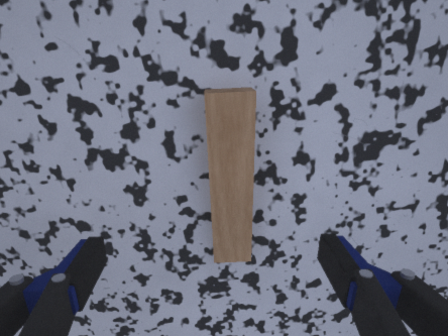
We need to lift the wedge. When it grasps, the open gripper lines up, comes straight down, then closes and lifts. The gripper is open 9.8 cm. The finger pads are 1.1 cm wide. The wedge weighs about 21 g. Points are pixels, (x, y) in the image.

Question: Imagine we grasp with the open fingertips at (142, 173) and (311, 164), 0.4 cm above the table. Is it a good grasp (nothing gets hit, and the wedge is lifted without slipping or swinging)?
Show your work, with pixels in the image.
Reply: Way in: clear.
The fingers overlap it by 1.2 cm from their tips.
Width at the pads: 2.4 cm
Once gripped, the pads press on it head-on.
Weight: about 21 g
Center of mass: (230, 165), 0.3 cm horizontally from the middle of where it's gripped
The pads can hold that.
Answer: Yes
